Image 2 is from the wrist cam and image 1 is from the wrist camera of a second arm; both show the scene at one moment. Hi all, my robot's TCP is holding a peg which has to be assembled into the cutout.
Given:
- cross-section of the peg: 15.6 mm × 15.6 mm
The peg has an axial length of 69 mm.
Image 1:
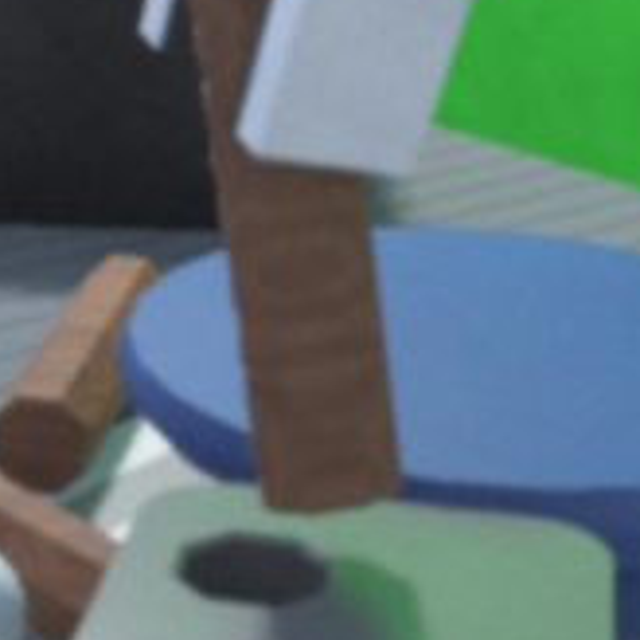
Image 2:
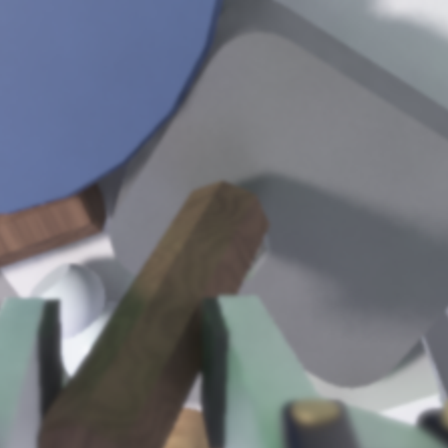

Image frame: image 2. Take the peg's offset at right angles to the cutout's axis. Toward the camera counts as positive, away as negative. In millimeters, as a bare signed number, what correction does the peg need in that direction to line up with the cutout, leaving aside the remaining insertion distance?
-9
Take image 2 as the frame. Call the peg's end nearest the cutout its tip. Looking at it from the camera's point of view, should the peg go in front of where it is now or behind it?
behind
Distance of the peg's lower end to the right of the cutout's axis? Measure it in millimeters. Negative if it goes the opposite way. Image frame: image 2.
1
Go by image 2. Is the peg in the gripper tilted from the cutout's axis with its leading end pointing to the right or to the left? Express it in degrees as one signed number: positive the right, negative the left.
14
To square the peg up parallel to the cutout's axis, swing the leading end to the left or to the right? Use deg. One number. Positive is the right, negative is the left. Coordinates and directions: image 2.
-14
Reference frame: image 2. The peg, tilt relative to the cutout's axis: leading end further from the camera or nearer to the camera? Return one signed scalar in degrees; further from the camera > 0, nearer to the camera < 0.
-6
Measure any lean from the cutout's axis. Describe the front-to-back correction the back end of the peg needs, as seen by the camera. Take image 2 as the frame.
Leaning toward the camera
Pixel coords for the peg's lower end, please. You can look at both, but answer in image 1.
[331, 497]
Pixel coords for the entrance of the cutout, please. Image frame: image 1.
[252, 567]
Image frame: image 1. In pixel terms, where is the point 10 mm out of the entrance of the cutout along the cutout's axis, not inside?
[257, 484]
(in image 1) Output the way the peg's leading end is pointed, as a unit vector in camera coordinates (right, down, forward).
[0.14, 0.97, 0.19]
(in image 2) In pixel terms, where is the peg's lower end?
[226, 219]
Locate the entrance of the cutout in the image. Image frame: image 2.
[222, 244]
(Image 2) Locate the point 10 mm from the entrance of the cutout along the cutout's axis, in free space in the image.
[221, 267]
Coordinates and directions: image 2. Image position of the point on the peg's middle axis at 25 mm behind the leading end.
[186, 290]
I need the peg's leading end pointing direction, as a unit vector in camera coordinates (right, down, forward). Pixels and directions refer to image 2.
[0.35, -0.55, 0.76]
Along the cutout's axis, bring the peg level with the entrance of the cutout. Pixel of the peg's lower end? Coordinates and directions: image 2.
[227, 203]
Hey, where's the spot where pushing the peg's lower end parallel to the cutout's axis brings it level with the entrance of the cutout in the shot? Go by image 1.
[327, 560]
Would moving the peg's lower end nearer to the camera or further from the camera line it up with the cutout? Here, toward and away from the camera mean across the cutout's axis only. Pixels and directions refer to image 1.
Nearer
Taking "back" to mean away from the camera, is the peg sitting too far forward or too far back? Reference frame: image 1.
too far back
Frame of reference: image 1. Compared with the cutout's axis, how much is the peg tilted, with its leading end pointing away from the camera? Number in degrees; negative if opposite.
-11
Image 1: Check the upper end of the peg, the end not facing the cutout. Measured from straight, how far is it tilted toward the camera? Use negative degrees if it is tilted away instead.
-11°
